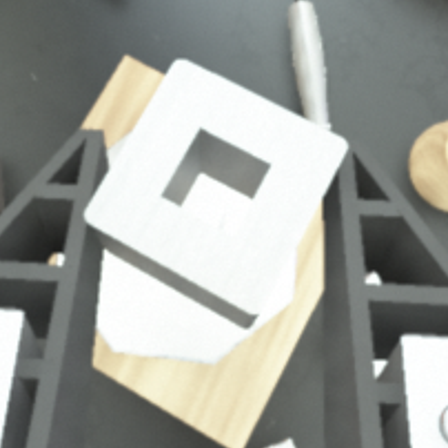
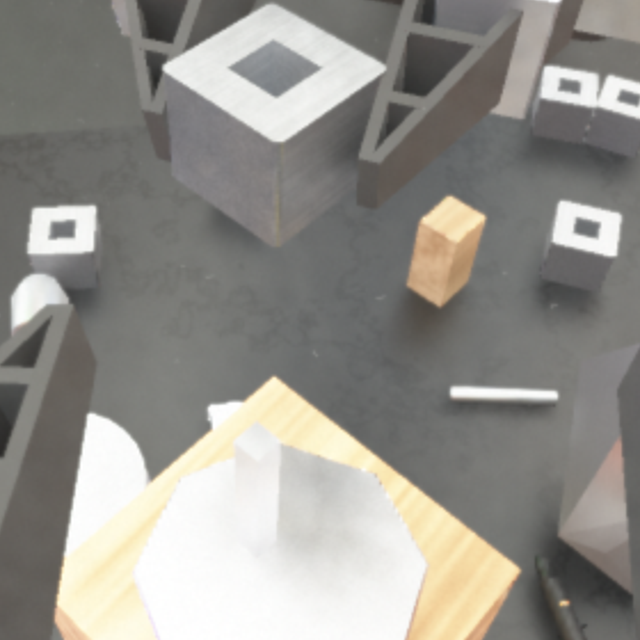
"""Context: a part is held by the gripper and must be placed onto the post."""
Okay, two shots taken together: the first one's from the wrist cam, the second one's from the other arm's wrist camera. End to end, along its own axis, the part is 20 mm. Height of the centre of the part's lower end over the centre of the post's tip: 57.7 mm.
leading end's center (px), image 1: x=214, y=218
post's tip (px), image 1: x=205, y=216
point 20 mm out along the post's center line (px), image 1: x=205, y=192
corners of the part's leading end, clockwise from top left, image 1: x=182, y=113, x=325, y=187, x=249, y=333, x=102, y=250
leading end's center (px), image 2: x=272, y=175
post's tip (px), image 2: x=257, y=440
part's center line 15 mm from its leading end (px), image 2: x=274, y=96
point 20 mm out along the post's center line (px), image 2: x=257, y=383
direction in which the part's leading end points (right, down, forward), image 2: [-0.03, 0.61, 0.79]
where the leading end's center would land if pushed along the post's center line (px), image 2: x=268, y=385
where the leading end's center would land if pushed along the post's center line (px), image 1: x=211, y=280
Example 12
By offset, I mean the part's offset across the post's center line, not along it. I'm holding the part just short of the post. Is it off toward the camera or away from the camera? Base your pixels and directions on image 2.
It's off away from the camera.
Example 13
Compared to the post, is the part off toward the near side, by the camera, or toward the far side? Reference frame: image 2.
Toward the far side, 13.2 mm.
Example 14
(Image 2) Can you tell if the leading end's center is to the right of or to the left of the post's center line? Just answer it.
right
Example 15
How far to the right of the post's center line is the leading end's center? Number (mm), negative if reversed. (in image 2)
2.1
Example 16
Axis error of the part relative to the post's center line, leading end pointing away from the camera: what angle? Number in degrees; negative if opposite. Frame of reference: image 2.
0
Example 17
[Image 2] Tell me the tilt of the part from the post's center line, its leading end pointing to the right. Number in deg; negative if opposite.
0
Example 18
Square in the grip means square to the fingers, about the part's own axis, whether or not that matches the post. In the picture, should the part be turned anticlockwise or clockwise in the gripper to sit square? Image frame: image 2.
anticlockwise
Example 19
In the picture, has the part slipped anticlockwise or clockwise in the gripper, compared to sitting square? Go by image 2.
clockwise
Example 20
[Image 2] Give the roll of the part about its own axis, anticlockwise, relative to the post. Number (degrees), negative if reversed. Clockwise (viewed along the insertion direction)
0
